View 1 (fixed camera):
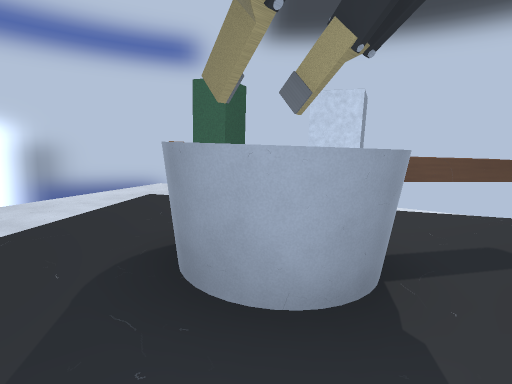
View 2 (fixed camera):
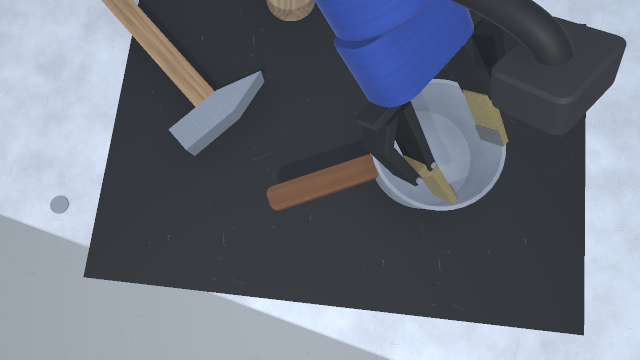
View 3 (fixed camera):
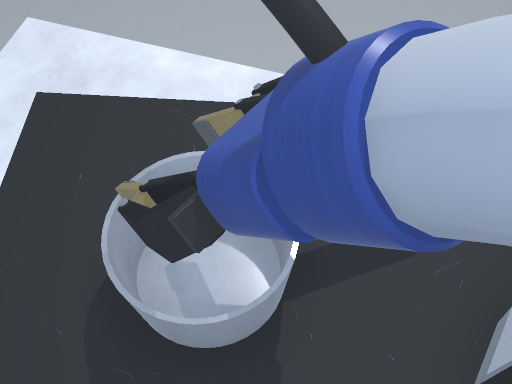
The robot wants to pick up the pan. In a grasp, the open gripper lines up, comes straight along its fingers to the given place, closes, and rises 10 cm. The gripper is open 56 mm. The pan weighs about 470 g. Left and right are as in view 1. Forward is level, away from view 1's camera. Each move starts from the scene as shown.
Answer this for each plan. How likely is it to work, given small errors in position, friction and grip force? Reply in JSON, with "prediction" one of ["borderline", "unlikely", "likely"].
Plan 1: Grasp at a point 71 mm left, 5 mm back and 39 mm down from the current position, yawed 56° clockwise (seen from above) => {"prediction": "unlikely"}
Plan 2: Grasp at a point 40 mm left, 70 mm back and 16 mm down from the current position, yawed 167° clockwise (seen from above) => {"prediction": "unlikely"}
